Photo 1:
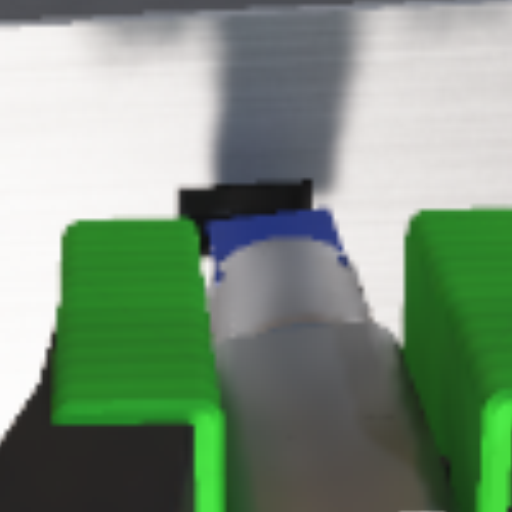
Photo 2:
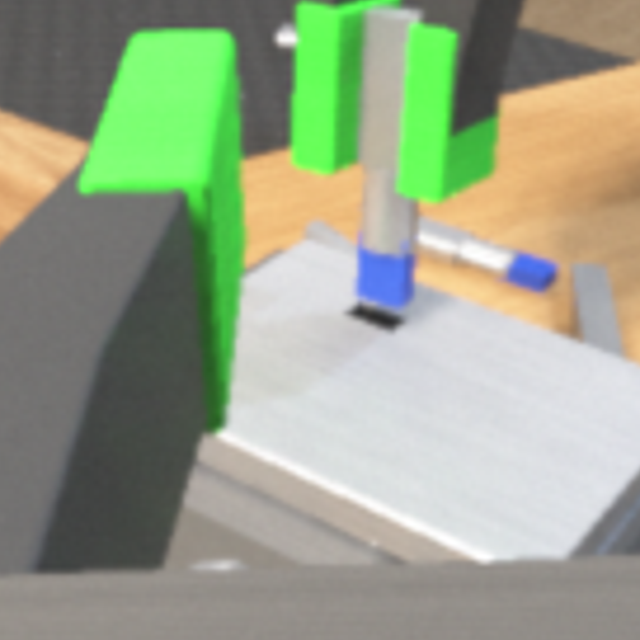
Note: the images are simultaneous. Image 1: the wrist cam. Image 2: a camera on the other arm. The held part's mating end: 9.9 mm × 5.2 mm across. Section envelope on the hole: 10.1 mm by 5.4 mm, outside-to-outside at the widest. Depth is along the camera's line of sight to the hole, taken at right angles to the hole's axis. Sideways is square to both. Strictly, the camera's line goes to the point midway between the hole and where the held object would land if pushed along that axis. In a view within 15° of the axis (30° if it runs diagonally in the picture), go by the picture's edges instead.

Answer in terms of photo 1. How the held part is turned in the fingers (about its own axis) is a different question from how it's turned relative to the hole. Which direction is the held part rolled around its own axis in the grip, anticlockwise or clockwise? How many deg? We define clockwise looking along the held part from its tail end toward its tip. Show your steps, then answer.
Across its tip, its midline runs from [213, 250] to [329, 236]
Square in the fingers, that would run from [213, 245] to [329, 241]
So it's rolled about 5° anticlockwise
So: 5 degrees anticlockwise
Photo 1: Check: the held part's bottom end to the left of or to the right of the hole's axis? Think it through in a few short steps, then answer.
Tip at [271, 243], hole at [245, 220]
Gap along the axis ≈ 4.6 mm
Pushed straight in, it lands at [262, 220]
Its miss has a component of 16.3 px to the right
Scale that way ≈ 12.11 px/mm
Offset = 16.3 / 12.11 = 1.3 mm
So: right
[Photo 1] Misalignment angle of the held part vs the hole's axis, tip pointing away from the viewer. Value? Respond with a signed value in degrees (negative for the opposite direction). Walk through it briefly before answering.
Tip at [271, 243]
30 mm back along its center line: [305, 392]
If it were straight, that would be at [340, 425]
The difference has a component of 42.0 px toward the viewer
At about 12.68 px/mm, that's 42.0 / 12.68 = 3.3 mm
Its tail end leans asin(3.3 / 30) = 6° that way, so its tip points away from the viewer
So: 6
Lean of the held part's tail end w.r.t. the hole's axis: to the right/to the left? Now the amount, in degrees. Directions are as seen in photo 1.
3 degrees left
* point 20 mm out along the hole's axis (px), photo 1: [284, 328]
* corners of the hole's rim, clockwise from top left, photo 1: [184, 193], [306, 186], [304, 246], [184, 253]
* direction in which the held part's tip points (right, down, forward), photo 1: [-0.02, -0.43, 0.90]
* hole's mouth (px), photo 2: [376, 316]
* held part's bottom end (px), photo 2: [384, 298]
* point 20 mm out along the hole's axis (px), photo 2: [384, 225]
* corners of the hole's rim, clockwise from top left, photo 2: [346, 313], [361, 302], [405, 319], [390, 331]
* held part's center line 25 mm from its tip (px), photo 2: [392, 176]
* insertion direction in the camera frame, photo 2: [-0.08, 0.89, 0.45]
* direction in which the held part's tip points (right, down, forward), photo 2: [-0.06, 0.94, 0.34]
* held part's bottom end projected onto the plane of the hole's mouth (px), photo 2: [382, 319]
